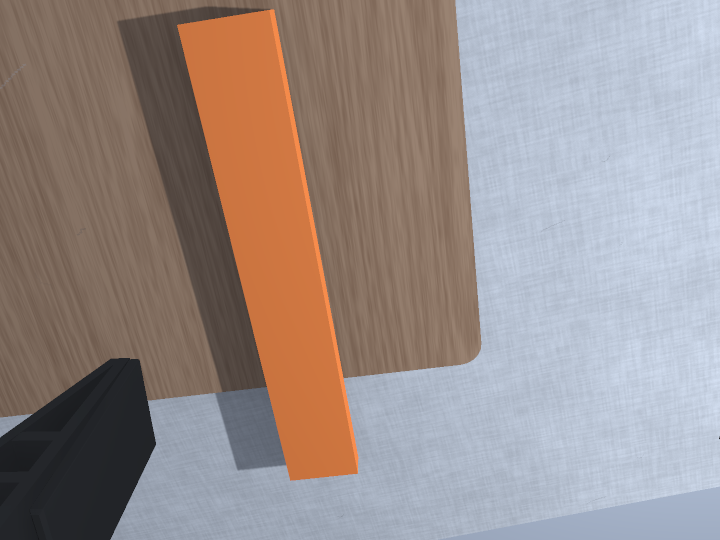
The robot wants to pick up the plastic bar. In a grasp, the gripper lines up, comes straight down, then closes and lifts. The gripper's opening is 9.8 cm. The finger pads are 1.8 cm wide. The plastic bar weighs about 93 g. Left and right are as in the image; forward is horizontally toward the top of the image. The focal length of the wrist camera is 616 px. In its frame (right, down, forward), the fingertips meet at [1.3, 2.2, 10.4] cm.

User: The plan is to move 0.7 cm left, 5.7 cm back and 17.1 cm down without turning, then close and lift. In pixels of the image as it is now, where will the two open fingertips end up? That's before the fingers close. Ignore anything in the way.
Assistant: [272, 283] and [485, 279]

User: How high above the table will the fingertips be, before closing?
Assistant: 0.6 cm

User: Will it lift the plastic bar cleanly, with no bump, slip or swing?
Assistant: No
